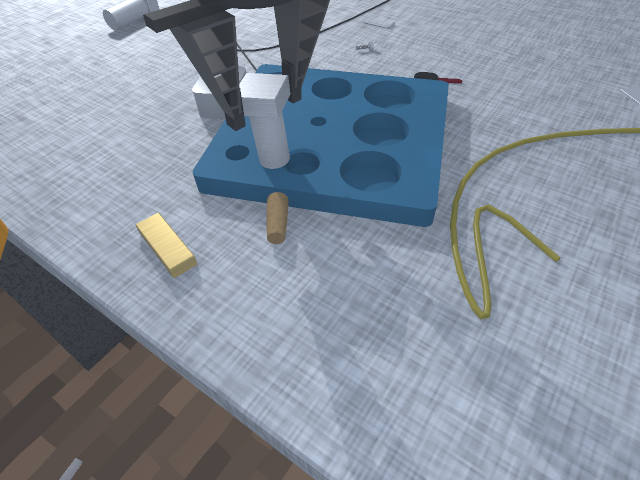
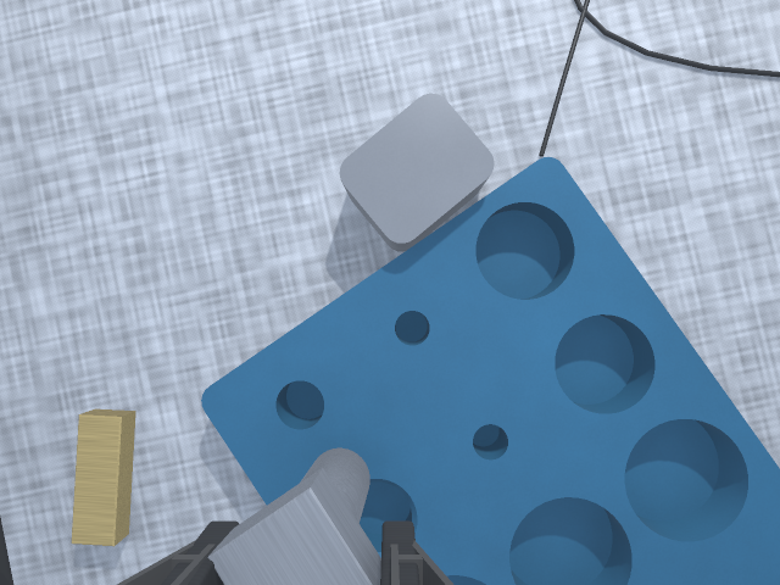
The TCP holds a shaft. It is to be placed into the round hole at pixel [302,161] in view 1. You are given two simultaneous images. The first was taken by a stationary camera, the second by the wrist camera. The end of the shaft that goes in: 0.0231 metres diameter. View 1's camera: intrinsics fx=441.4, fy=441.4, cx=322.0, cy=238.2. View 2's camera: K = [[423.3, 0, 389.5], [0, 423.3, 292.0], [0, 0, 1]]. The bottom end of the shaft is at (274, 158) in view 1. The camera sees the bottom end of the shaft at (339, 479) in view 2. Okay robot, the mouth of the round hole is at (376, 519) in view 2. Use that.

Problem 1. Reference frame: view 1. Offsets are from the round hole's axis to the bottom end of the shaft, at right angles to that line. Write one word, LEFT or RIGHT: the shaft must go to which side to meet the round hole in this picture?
RIGHT

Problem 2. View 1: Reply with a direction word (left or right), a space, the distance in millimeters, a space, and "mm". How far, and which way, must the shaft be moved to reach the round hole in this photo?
right 20.4 mm

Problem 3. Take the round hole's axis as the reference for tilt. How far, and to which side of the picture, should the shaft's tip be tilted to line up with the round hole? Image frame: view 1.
3° to the left

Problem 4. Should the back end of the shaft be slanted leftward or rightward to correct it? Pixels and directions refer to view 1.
It should be slanted rightward.

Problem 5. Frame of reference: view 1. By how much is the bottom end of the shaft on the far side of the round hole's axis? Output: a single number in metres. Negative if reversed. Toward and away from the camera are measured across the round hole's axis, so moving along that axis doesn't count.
0.0046

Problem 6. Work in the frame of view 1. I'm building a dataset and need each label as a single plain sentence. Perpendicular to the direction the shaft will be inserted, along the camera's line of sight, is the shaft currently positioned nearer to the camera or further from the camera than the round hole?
It is positioned further from the camera.
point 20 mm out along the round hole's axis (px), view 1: (300, 139)
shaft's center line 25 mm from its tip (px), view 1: (269, 131)
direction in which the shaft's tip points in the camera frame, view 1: [0.08, 0.65, 0.76]
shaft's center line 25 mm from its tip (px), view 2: (325, 509)
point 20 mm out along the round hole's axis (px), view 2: (373, 550)
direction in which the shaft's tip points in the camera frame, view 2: [0.06, 0.06, 1.00]
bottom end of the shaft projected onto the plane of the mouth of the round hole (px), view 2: (340, 477)
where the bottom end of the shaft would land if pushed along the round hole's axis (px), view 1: (274, 160)

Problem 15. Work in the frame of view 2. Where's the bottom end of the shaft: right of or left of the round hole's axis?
left

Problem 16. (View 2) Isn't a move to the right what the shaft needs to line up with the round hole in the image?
Yes
